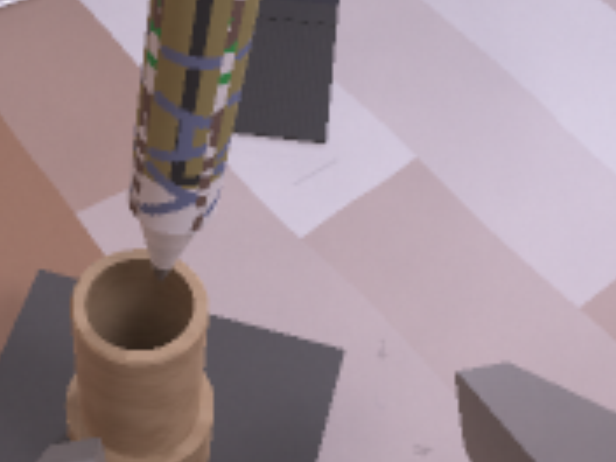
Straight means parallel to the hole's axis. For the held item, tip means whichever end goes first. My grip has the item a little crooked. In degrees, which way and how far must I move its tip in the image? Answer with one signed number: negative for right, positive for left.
-5°

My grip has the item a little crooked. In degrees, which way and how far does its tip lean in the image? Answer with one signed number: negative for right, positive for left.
5°

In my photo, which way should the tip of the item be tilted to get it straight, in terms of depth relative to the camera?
Away from the camera

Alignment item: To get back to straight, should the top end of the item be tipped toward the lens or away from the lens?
The top end should be tipped 4° toward the lens.

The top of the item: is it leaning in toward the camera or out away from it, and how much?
Out away from the camera, 4 degrees

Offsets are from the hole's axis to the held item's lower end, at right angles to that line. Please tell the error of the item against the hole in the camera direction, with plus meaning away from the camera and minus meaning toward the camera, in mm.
+3.7 mm

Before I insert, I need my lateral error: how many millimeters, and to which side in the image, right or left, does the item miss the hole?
2.5 mm, right

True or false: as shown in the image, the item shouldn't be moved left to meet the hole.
False
